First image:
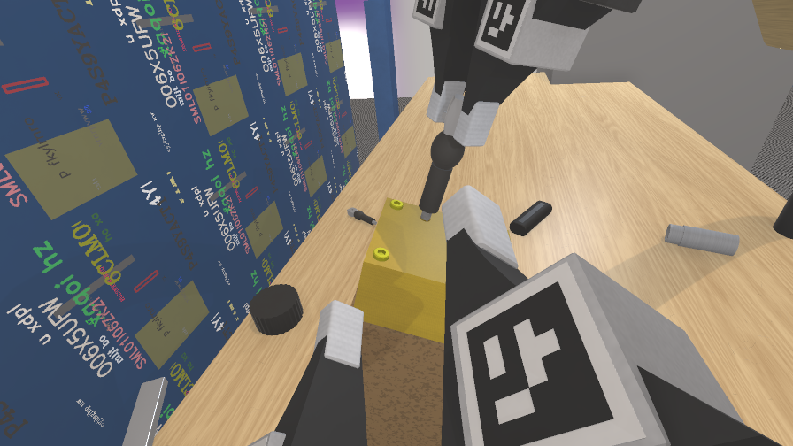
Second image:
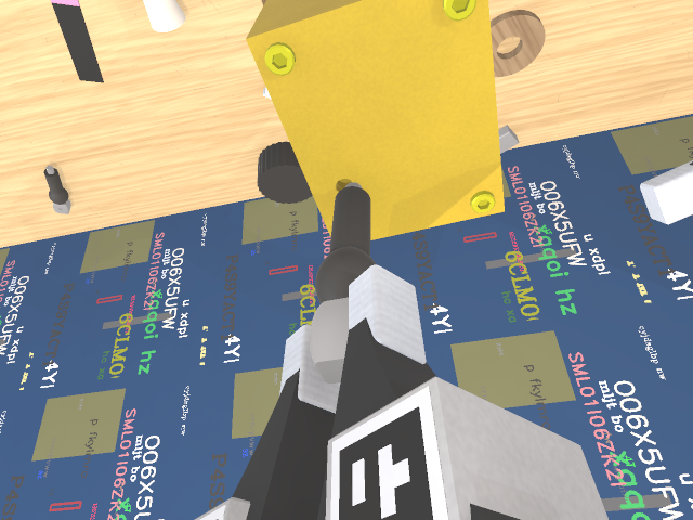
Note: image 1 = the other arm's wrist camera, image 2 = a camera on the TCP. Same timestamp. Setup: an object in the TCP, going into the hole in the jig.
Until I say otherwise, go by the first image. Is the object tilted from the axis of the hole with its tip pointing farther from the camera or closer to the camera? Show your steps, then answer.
If it were straight, the object would be seen about 58° from end-on
It's seen about 59° from end-on
Its tail end leans 59 - 58 = 1° farther from the camera, so its tip points closer to the camera
So: closer
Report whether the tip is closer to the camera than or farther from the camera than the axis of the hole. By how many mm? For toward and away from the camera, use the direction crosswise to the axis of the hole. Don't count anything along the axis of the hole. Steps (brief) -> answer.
The first image: tip at [425, 217], hole at [425, 218]
The second image: tip at [353, 189], hole at [345, 186]
Let g be the gap along the axis, d the offset away from the first image's camera, and s the offset to the right in the first image
s ≈ 0.0 mm
In the first image it looks 0.2 mm out along the axis: 0.84 g + 0.54 d = 0.2
In the second image it looks 2.2 mm across the axis (right is positive): -0.97 d - 0.25 s = 2.2
Solving: g = 1.7 mm, d = -2.3 mm
So: closer, 2.3 mm
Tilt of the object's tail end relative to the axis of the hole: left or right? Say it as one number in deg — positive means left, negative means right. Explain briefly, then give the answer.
Tip at [425, 217]
50 mm back along its center line: [461, 108]
If it were straight, that would be at [459, 108]
The difference has a component of 0.8 px right
At about 2.71 px/mm, that's 0.8 / 2.71 = 0.3 mm
Its tail end leans asin(0.3 / 50) = 0° that way
So: 0
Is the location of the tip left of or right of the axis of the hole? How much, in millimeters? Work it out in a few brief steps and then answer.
Tip at [425, 217], hole at [425, 218]
Gap along the axis ≈ 1.7 mm
Pushed straight in, it lands at [424, 220]
Its miss has a component of 0.1 px left
Scale that way ≈ 2.21 px/mm
Offset = 0.1 / 2.21 = 0.0 mm
So: 0.0 mm
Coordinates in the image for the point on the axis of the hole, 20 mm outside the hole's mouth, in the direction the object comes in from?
[437, 180]
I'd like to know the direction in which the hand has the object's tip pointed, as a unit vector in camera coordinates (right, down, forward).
[-0.22, 0.81, 0.54]
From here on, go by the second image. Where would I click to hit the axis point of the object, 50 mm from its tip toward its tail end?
[344, 352]
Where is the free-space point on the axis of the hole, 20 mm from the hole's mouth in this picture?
[343, 237]
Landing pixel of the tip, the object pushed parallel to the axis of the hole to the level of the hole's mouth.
[353, 185]
